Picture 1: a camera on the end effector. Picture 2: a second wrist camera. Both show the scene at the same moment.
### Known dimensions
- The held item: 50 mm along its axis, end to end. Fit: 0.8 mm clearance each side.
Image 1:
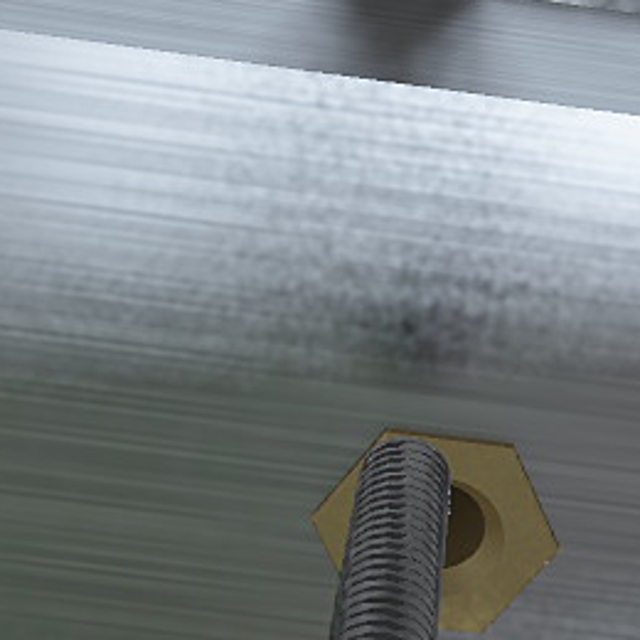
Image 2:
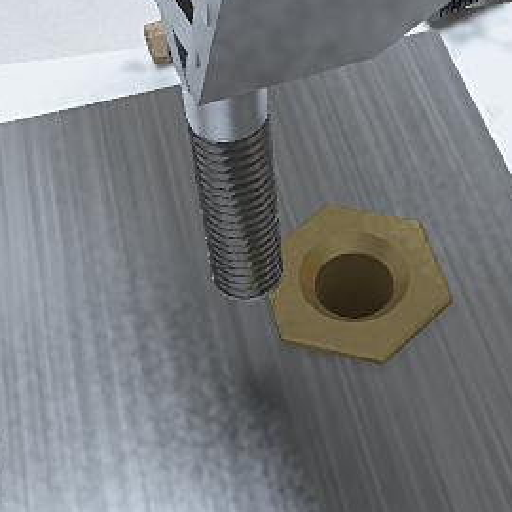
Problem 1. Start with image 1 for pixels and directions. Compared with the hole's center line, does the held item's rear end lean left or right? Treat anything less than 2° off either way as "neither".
neither
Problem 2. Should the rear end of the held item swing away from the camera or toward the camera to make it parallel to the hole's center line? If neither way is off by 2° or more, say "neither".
neither
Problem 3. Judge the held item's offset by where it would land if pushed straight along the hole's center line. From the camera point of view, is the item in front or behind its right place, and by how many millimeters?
In front, 13.0 mm
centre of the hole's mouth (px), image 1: (434, 537)
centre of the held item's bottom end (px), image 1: (405, 474)
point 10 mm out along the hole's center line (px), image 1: (429, 605)
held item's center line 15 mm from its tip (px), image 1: (389, 586)
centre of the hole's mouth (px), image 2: (353, 275)
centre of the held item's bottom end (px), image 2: (247, 274)
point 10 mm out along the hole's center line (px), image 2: (351, 222)
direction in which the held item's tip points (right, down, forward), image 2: [0.07, 0.70, 0.71]
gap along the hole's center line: 10.1 mm
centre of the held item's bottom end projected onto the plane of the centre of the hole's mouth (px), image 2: (255, 326)
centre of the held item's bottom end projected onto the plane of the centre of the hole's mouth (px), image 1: (412, 413)
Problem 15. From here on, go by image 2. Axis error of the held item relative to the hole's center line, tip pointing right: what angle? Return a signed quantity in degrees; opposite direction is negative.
-0.7
